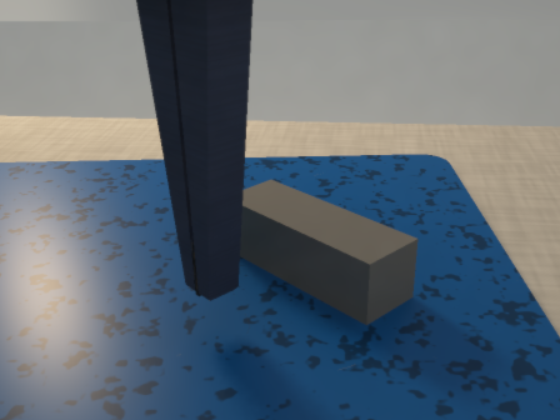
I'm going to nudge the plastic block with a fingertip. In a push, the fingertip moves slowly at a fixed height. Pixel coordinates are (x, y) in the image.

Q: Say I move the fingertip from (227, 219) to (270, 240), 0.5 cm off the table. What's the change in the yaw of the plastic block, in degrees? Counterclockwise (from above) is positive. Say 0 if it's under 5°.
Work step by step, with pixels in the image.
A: In the image, it goes mostly right.
The center of mass is at (313, 244). Projected to the push's height, it's at (313, 262).
The push's line passes through the center of mass.
Pushing right, through the center of mass, slides it with almost no turn.
Answer: 0
